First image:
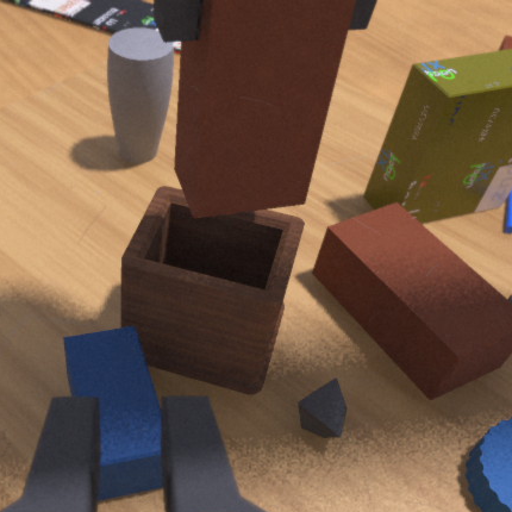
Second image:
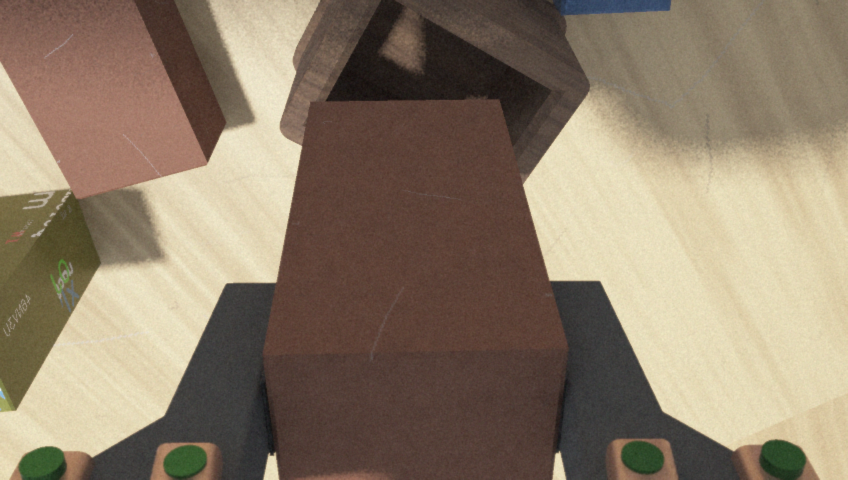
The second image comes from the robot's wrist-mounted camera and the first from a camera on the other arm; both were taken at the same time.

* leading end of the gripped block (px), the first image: (237, 188)
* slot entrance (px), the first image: (215, 239)
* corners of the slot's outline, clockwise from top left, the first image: (171, 198), (284, 225), (265, 285), (143, 254)
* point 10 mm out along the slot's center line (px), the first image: (219, 216)
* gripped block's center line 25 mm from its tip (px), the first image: (247, 117)
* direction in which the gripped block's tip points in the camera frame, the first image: [0.00, 0.63, 0.78]
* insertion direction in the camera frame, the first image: [-0.03, 0.61, 0.80]
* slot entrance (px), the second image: (433, 108)
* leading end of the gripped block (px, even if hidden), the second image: (405, 159)
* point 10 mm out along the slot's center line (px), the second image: (434, 126)
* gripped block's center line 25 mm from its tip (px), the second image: (408, 224)
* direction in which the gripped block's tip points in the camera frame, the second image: [-0.04, -0.54, 0.84]
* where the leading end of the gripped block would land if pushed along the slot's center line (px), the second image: (405, 124)
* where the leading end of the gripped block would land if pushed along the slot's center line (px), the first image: (229, 230)
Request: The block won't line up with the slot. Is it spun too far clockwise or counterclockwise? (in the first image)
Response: It's spun 30° too far counterclockwise.
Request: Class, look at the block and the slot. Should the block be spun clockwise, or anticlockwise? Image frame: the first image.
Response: clockwise
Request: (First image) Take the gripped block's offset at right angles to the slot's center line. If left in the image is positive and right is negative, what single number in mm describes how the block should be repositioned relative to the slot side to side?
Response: +4 mm
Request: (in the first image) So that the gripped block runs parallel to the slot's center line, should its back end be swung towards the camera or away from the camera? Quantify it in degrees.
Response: 1 degree towards
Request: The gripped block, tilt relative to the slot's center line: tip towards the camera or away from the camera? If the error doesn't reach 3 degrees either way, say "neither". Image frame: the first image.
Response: neither
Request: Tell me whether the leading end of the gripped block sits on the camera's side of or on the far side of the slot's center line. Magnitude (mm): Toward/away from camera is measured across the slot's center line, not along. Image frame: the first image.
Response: 6 mm to the far side
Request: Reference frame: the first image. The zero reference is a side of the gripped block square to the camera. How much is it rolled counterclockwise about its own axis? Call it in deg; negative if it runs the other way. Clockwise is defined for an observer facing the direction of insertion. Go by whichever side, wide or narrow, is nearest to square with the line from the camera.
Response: 22
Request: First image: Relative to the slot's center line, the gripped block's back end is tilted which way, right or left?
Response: left
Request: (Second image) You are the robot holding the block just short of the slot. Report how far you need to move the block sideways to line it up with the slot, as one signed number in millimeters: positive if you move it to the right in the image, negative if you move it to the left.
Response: +6 mm
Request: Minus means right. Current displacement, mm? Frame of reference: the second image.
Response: 6 mm
